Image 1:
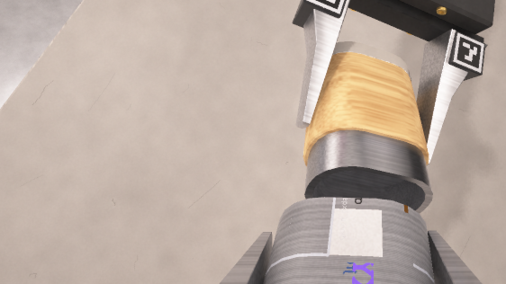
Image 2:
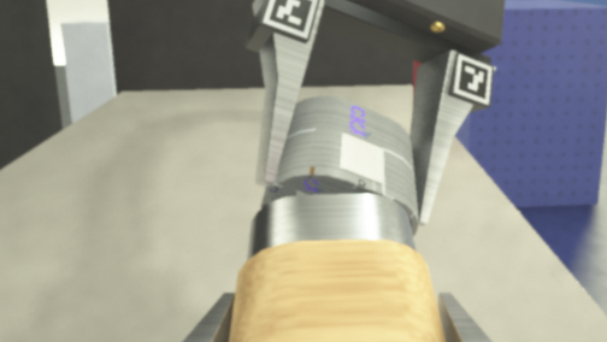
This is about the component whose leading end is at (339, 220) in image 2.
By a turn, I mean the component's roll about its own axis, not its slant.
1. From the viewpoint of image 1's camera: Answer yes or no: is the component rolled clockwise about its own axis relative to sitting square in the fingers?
No

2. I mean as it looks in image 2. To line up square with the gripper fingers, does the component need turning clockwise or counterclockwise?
Counterclockwise
